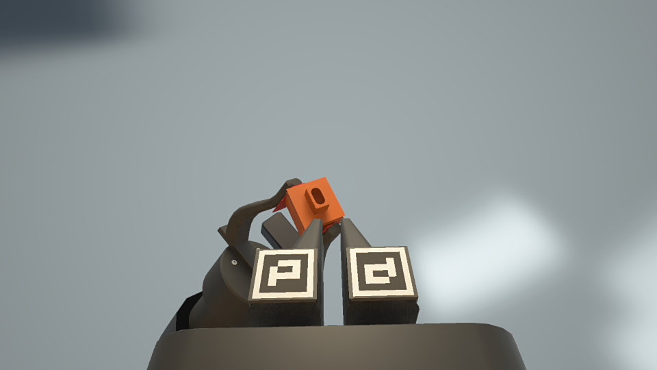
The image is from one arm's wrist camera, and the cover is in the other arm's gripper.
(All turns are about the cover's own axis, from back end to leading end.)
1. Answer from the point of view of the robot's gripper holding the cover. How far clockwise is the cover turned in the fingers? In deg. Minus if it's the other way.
-16
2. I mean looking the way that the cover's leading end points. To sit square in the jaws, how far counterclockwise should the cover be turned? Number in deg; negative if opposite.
-16
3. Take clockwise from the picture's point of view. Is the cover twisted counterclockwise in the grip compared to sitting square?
no
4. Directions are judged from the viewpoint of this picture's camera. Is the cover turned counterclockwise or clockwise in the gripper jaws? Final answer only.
clockwise
